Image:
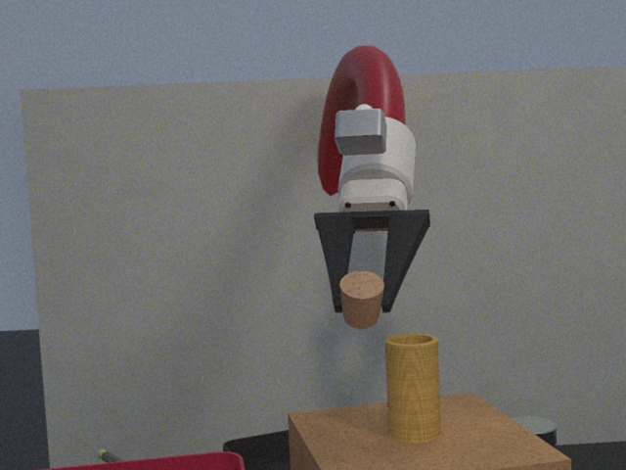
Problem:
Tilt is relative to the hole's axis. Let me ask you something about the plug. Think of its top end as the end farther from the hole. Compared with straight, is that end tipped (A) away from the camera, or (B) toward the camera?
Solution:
B
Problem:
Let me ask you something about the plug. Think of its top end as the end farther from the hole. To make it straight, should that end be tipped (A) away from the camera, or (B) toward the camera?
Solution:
A
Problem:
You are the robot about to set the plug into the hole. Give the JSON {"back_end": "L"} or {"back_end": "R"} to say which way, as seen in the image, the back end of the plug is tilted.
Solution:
{"back_end": "R"}
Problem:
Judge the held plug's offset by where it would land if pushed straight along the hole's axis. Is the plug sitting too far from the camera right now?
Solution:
Yes
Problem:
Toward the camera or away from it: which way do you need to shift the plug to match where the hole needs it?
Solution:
Toward
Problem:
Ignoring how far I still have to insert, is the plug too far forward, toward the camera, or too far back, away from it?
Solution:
It's too far back.
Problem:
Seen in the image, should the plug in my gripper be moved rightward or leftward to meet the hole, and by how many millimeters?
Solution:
Rightward, 34 mm
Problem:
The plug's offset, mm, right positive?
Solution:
-34 mm
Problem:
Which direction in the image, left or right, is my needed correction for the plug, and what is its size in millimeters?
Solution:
Right, 34 mm
